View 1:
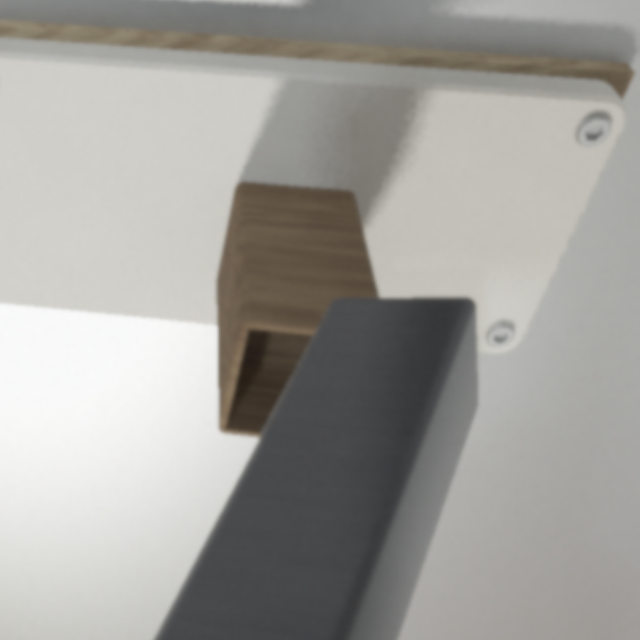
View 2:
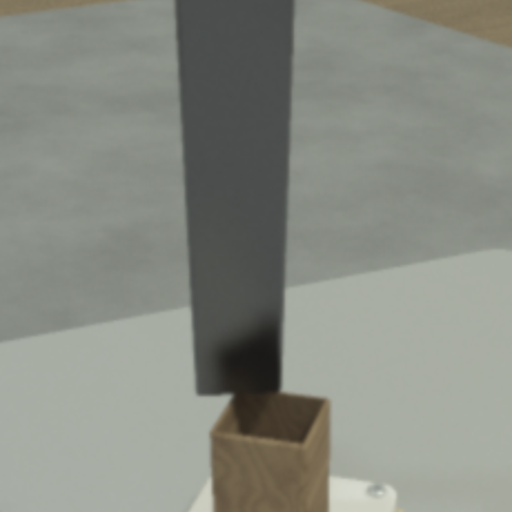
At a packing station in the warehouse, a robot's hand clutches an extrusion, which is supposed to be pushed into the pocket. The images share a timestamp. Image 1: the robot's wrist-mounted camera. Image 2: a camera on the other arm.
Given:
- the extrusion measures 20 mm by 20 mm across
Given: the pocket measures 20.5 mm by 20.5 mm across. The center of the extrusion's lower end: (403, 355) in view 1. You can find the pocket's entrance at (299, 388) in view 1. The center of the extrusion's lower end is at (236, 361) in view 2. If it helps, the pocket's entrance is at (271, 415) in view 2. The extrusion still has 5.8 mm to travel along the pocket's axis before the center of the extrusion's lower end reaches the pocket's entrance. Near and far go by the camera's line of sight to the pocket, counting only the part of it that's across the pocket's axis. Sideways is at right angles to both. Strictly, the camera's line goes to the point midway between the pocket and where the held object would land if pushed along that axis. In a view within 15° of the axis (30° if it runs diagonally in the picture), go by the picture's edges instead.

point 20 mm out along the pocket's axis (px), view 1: (308, 468)
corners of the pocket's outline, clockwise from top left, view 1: (248, 328), (382, 341), (346, 443), (224, 430)
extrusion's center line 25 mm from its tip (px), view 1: (356, 465)
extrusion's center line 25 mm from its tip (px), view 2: (235, 287)
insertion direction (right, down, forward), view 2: [-0.03, 0.86, 0.51]
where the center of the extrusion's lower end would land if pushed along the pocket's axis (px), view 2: (237, 383)
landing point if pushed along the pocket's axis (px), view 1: (398, 333)

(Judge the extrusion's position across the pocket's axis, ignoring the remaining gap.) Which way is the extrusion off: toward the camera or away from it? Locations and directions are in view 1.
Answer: Toward the camera, 6.4 mm.

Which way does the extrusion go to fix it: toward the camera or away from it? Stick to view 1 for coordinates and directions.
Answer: Away from the camera, 6.4 mm.

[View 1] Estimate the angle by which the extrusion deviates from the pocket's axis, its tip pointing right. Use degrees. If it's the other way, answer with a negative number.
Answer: +21

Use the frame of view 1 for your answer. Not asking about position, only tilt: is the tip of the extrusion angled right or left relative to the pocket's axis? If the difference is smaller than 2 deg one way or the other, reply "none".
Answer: right

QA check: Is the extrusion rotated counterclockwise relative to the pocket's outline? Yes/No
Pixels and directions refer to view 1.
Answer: Yes

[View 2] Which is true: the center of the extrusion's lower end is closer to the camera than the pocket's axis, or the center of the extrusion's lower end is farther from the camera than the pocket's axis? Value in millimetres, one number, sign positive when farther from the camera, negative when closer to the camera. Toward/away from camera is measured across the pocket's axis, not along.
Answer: +15.0

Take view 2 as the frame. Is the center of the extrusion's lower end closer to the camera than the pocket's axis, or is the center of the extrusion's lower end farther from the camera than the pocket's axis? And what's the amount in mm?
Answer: 15.0 mm farther
